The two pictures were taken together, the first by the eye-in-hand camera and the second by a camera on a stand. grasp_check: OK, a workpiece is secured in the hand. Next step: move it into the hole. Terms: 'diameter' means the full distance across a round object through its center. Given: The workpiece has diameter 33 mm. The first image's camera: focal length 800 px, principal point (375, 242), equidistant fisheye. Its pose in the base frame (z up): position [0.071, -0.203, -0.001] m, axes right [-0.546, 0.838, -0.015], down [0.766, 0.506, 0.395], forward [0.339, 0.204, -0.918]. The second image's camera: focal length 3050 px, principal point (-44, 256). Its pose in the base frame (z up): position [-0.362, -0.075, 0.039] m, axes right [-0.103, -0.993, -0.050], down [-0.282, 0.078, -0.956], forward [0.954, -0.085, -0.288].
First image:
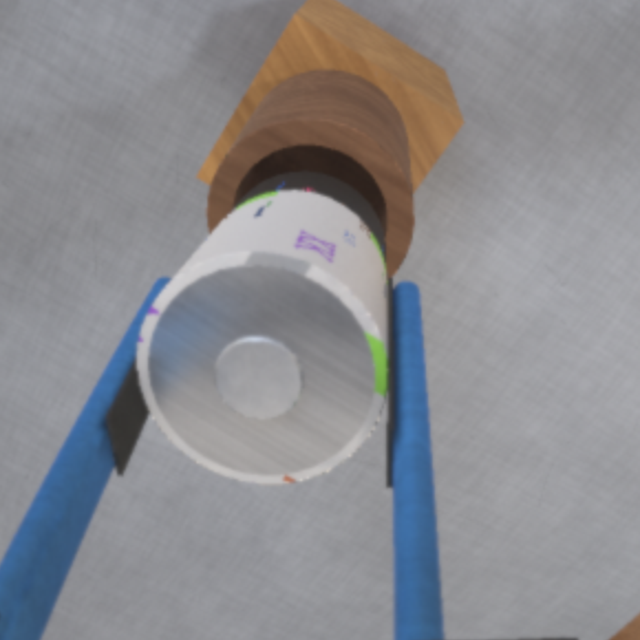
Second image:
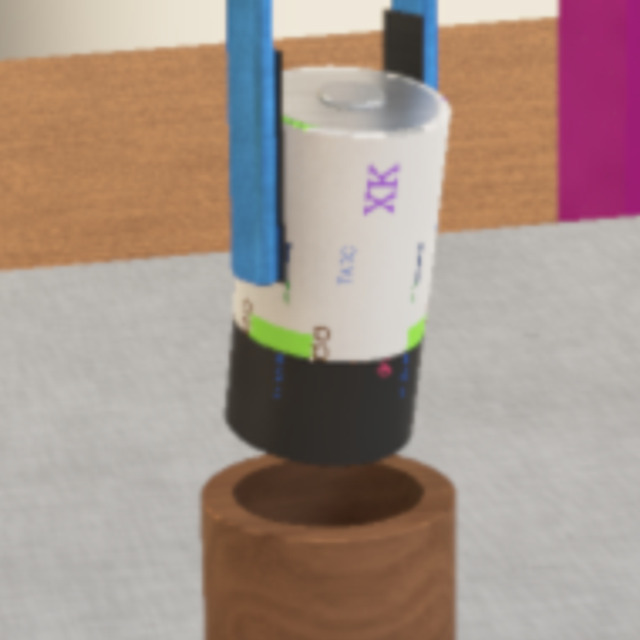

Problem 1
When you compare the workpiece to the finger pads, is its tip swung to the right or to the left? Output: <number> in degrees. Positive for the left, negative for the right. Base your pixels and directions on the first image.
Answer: 0

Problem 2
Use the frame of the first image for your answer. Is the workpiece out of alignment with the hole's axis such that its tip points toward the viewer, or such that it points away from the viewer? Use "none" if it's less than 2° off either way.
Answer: Away

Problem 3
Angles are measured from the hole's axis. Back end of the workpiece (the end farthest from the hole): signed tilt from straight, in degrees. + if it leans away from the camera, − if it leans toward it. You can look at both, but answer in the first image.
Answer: -9°

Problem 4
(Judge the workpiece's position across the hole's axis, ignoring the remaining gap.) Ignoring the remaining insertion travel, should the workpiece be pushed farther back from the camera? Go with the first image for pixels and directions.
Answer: No.

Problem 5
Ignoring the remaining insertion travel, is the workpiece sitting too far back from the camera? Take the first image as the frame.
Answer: Yes.
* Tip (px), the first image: (304, 252)
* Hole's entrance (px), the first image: (309, 220)
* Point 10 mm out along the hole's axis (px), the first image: (304, 238)
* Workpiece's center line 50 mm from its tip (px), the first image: (270, 344)
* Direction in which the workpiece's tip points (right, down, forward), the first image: [0.01, -0.25, 0.97]
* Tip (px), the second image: (317, 423)
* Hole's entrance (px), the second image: (327, 491)
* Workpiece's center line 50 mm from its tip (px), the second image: (345, 160)
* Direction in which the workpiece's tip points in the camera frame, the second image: [-0.04, 0.91, 0.40]
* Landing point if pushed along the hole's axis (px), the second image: (319, 488)
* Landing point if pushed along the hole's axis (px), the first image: (309, 229)

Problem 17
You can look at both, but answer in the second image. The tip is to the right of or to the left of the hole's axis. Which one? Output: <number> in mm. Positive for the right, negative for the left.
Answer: -1.5
